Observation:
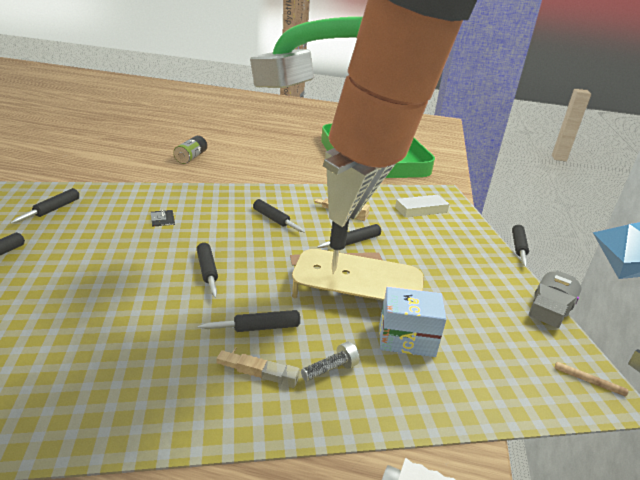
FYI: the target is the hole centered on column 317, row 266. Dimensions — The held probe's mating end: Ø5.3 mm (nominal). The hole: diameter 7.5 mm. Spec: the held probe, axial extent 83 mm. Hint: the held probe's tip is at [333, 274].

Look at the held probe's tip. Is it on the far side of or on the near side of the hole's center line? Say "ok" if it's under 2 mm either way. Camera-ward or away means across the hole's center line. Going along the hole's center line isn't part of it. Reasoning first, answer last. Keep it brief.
Leading end at [333, 274], hole at [317, 266]
Gap along the axis ≈ 1.7 mm
Pushed straight in, it lands at [332, 275]
Its miss has a component of 7.3 px to the near side
Scale that way ≈ 0.62 px/mm
Offset = 7.3 / 0.62 = 11.8 mm
Answer: near side

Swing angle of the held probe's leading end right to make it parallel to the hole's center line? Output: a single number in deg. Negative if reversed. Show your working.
Leading end at [333, 274]
30 mm back along its center line: [337, 246]
If it were straight, that would be at [336, 246]
The difference has a component of 0.8 px right
At about 1.14 px/mm, that's 0.8 / 1.14 = 0.7 mm
Its rear end leans asin(0.7 / 30) = 1° that way, so its leading end points left
Answer: 1

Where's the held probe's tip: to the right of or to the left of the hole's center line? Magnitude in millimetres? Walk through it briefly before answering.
Leading end at [333, 274], hole at [317, 266]
Gap along the axis ≈ 1.7 mm
Pushed straight in, it lands at [332, 275]
Its miss has a component of 16.6 px right
Scale that way ≈ 1.09 px/mm
Offset = 16.6 / 1.09 = 15.2 mm
Answer: 15.2 mm right

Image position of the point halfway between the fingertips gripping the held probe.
[342, 218]

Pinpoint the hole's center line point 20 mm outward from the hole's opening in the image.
[318, 248]

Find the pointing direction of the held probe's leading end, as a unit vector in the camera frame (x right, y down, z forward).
[-0.10, 0.84, 0.53]

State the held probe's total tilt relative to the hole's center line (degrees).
1
